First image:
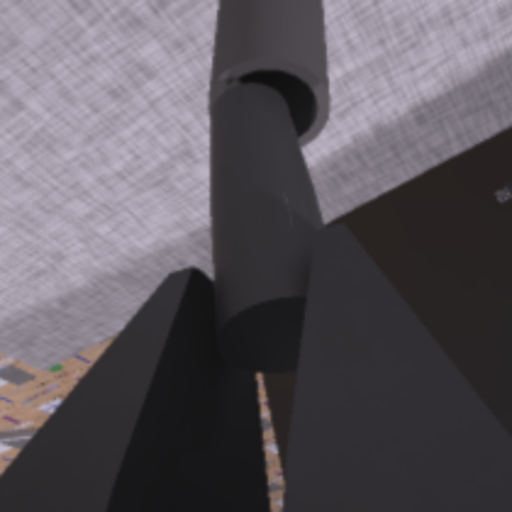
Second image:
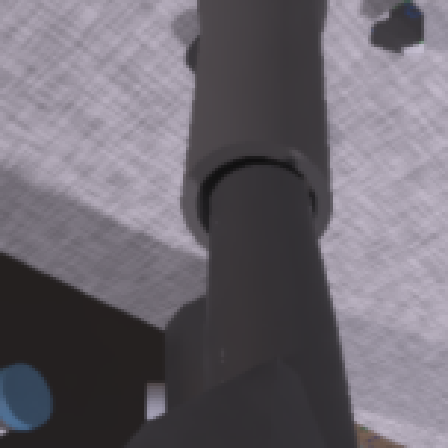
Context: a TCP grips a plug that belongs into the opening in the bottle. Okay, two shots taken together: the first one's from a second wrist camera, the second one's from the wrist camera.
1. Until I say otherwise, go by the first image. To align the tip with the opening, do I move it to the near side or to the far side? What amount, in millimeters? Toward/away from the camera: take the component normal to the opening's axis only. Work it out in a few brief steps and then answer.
The first image: tip at (249, 116), opening at (269, 109)
The second image: tip at (260, 203), opening at (256, 208)
Let g be the gap along the axis, d the offset away from the first image's camera, and s the offset to the right in the first image
s ≈ -3.2 mm
In the first image it looks 1.2 mm out along the axis: 0.64 g + 0.77 d + 0.02 s = 1.2
In the second image it looks 0.4 mm across the axis (right is positive): -0.98 d + 0.21 s = 0.4
Solving: g = 3.3 mm, d = -1.1 mm
=> far side, 1.1 mm
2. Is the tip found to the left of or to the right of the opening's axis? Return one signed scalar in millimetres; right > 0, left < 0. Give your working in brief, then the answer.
Tip at (249, 116), opening at (269, 109)
Gap along the axis ≈ 3.2 mm
Pushed straight in, it lands at (250, 103)
Its miss has a component of 19.2 px left
Scale that way ≈ 6.07 px/mm
Offset = 19.2 / 6.07 = 3.2 mm
=> -3.2
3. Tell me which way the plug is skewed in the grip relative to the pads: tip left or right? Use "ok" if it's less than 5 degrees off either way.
left
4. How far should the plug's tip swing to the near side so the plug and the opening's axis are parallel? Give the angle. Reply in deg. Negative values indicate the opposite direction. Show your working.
Tip at (249, 116)
30 mm back along its center line: (272, 257)
If it were straight, that would be at (242, 266)
The difference has a component of 7.8 px to the near side
At about 4.56 px/mm, that's 7.8 / 4.56 = 1.7 mm
Its tail end leans asin(1.7 / 30) = 3° that way, so its tip points to the far side
=> 3
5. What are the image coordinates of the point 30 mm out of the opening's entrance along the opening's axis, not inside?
(266, 252)
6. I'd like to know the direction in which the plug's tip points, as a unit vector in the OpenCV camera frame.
[-0.13, -0.75, 0.65]
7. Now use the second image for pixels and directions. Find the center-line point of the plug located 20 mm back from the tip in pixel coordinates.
(271, 329)
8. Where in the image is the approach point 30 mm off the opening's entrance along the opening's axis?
(251, 382)
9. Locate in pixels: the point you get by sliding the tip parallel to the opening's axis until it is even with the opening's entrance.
(260, 187)
